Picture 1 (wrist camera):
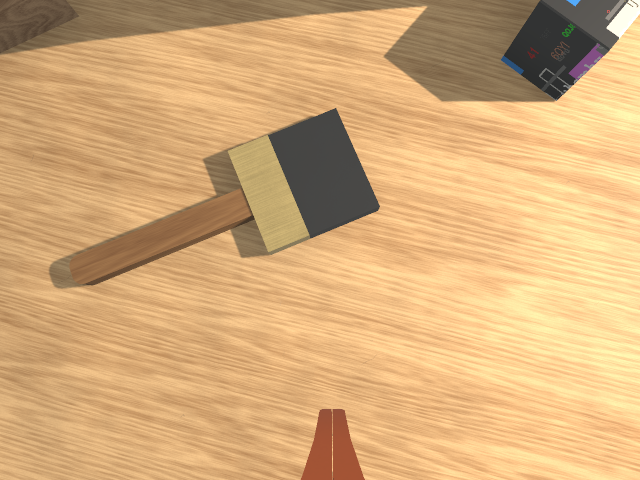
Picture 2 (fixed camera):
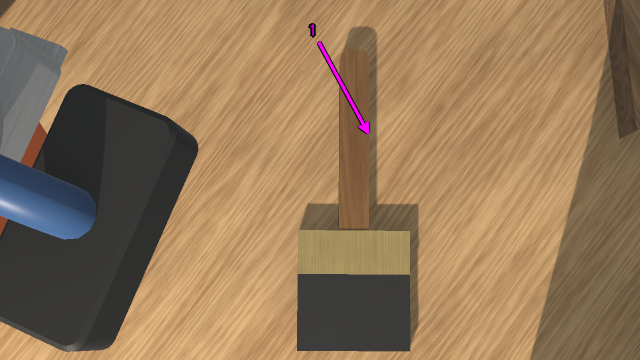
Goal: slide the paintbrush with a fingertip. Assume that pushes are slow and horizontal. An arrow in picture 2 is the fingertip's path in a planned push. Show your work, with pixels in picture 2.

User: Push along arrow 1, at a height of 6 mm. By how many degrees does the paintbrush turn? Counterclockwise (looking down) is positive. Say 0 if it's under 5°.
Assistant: Center of mass: [353, 239]
Path: [319, 43] to [367, 131]
Looking along the push, its line passes 39 mm left of the center of mass.
Pushing on the left turns it clockwise.
Answer: -11
